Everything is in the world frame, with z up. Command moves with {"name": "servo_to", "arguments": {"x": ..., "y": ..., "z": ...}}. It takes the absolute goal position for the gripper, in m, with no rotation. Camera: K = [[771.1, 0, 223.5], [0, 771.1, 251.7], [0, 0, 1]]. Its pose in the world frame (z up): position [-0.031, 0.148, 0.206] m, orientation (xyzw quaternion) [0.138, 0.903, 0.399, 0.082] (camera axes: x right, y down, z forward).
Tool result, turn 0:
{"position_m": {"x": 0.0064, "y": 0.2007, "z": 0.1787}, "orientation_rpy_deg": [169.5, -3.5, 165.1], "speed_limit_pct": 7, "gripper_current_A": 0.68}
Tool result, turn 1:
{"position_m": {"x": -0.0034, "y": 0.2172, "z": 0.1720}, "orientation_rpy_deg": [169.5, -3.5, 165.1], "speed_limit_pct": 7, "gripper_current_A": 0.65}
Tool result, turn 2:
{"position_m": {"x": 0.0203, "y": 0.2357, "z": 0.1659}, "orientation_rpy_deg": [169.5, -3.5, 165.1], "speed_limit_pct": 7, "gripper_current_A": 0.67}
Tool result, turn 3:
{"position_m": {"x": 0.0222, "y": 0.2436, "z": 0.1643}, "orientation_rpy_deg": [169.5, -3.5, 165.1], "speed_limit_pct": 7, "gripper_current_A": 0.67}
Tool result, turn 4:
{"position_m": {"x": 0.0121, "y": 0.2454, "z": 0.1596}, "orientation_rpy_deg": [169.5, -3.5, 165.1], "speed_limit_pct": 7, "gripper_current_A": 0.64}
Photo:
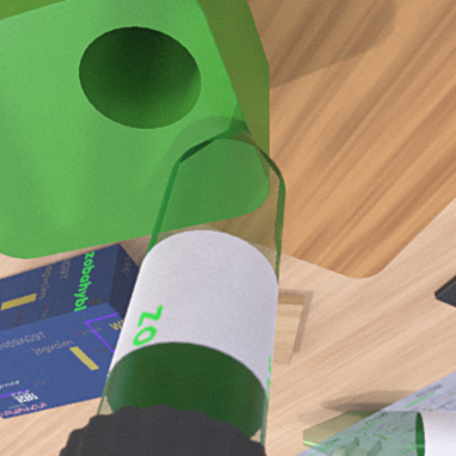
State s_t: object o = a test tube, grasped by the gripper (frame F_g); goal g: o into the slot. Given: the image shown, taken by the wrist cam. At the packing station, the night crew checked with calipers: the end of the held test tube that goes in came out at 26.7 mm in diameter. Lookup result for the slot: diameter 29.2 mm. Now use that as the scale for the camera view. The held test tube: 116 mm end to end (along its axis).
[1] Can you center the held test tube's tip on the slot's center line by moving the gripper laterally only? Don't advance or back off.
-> {"name": "servo_to", "arguments": {"x": 0.0293, "y": 0.2233, "z": 0.1596}}
